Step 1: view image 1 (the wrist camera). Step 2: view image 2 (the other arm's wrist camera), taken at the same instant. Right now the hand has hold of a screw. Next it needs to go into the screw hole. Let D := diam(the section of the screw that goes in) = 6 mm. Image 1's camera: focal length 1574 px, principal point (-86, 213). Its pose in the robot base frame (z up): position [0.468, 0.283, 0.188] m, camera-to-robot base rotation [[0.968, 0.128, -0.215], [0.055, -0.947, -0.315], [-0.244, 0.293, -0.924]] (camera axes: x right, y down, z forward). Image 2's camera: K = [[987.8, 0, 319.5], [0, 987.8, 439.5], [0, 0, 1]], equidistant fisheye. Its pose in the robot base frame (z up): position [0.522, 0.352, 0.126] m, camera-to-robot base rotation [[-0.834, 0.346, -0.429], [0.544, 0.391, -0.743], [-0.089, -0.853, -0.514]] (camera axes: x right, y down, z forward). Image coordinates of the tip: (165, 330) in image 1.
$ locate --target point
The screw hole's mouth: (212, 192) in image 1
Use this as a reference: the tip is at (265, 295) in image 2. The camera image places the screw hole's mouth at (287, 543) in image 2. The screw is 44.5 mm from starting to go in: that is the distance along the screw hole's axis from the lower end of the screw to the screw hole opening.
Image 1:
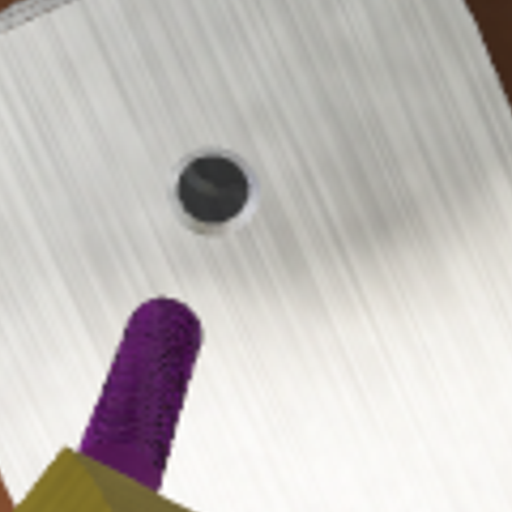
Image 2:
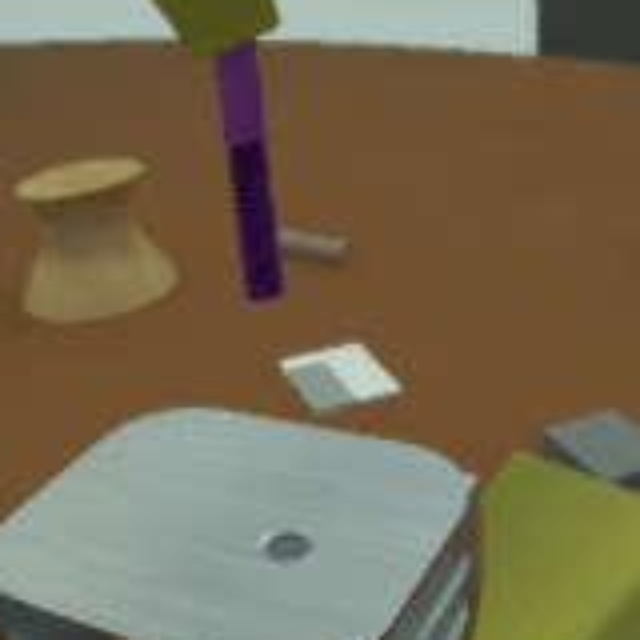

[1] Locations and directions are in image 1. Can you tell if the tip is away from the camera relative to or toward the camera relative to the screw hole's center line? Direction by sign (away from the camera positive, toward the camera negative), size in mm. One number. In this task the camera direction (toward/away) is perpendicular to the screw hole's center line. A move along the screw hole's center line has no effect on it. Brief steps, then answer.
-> Image 1: tip at (165, 330), screw hole at (212, 192)
Image 2: tip at (265, 295), screw hole at (287, 543)
Let g be the gap along the axis, d the offset away from image 1's camera, and s the offset to the right in image 1
s ≈ -1.0 mm
In image 1 it looks 11.3 mm out along the axis: 0.29 g + 0.96 d + 0.01 s = 11.3
In image 2 it looks 35.0 mm out along the axis: 0.8 g + 0.56 d - 0.2 s = 35.0
Solving: g = 44.7 mm, d = -1.7 mm
So: -1.7

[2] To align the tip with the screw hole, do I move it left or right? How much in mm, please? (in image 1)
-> right, 1.0 mm

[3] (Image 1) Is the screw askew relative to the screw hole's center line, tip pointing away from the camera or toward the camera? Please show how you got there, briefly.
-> Tip at (165, 330)
10 mm back along its center line: (145, 390)
If it were straight, that would be at (151, 380)
The difference has a component of 11.7 px away from the camera
At about 12.7 px/mm, that's 11.7 / 12.7 = 0.9 mm
Its rear end leans asin(0.9 / 10) = 5° that way, so its tip points toward the camera
So: toward

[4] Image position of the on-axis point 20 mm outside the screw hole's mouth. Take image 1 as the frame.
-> (197, 253)

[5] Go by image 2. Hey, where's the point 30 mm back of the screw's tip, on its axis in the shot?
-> (239, 85)

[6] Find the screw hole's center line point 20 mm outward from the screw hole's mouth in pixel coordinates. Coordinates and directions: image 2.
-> (273, 439)

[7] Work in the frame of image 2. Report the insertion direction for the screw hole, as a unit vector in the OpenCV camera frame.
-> [0.09, 0.85, 0.51]

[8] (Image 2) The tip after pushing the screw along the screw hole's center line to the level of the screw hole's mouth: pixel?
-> (296, 546)

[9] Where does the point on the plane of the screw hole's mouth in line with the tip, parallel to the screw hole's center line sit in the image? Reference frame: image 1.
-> (206, 175)

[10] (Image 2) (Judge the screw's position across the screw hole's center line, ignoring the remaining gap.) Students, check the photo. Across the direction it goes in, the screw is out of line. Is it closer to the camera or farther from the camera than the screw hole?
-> Closer

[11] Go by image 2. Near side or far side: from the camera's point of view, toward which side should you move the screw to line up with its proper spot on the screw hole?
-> Far side
